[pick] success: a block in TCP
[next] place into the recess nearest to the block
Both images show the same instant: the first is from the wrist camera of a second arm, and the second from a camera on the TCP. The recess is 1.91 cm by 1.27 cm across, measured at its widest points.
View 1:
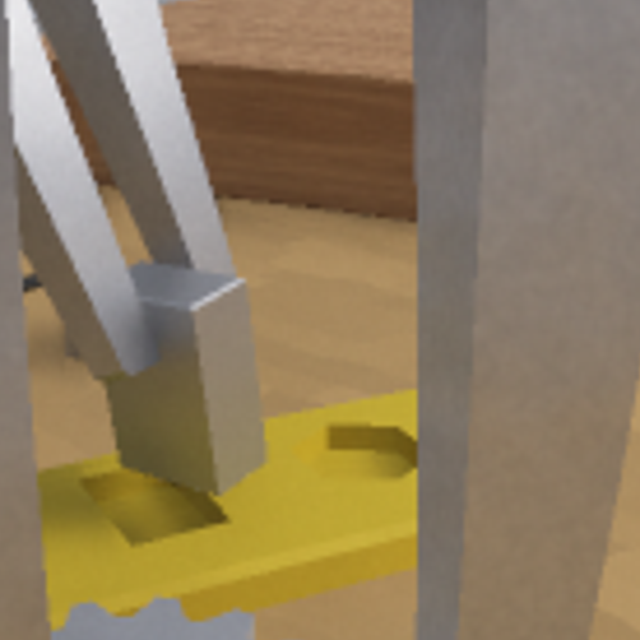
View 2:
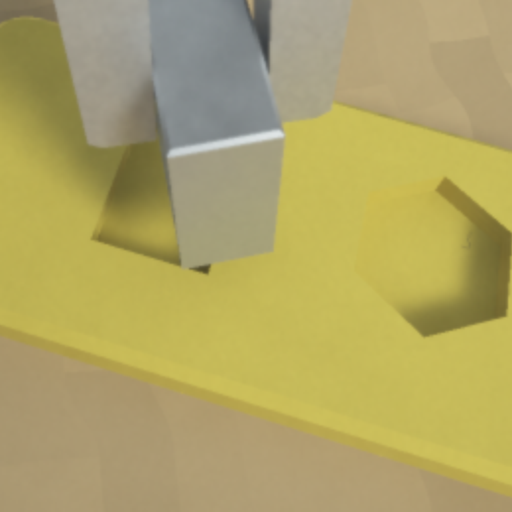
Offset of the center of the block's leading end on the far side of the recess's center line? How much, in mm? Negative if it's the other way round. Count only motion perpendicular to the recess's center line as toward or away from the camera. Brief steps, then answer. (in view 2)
View 2: tip at [212, 190], recess at [176, 176]
View 1: tip at [193, 466], recess at [152, 499]
Let g be the gap along the axis, d the offset away from view 2's camera, and s the offset to the right in view 2
s ≈ 4.1 mm
In view 2 it looks -1.1 mm out along the axis: 0.43 g + 0.9 d - 0.05 s = -1.1
In view 1 it looks 3.6 mm out along the axis: 0.88 g + 0.41 d + 0.22 s = 3.6
Solving: g = 4.5 mm, d = -3.2 mm
Answer: -3.2
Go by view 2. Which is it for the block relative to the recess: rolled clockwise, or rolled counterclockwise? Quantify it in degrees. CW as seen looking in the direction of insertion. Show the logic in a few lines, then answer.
Across its tip, its midline runs from [169, 199] to [255, 182]
Matched to the recess, that would run from [170, 180] to [255, 201]
So it's rolled about 27° counterclockwise
Answer: Counterclockwise, 27°
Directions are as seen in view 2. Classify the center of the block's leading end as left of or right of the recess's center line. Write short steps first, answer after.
Tip at [212, 190], recess at [176, 176]
Gap along the axis ≈ 4.6 mm
Pushed straight in, it lands at [209, 208]
Its miss has a component of 37.4 px right
Scale that way ≈ 9.22 px/mm
Offset = 37.4 / 9.22 = 4.1 mm
Answer: Right
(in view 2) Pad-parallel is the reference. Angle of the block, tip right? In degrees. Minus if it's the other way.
5
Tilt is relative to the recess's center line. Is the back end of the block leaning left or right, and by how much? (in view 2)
Left, 6°
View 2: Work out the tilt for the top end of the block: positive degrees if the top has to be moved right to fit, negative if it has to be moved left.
+6°
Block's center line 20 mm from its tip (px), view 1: [170, 313]
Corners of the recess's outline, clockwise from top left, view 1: [77, 480], [171, 457], [233, 521], [131, 546]
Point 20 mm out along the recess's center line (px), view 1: [142, 346]
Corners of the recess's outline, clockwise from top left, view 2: [148, 89], [253, 119], [208, 274], [90, 239]
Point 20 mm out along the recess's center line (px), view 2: [186, 79]
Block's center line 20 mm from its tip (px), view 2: [208, 86]
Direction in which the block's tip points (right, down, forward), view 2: [0.02, 0.58, 0.81]
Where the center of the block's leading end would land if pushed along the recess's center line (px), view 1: [195, 499]
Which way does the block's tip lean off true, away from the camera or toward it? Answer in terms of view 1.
Away
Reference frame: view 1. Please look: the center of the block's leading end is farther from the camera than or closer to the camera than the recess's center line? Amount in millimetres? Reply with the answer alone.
Closer, 0.8 mm
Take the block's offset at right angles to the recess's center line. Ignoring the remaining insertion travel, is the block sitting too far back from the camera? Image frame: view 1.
No.
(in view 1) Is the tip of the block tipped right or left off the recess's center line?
Right
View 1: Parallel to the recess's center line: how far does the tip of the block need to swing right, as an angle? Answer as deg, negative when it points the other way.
-5
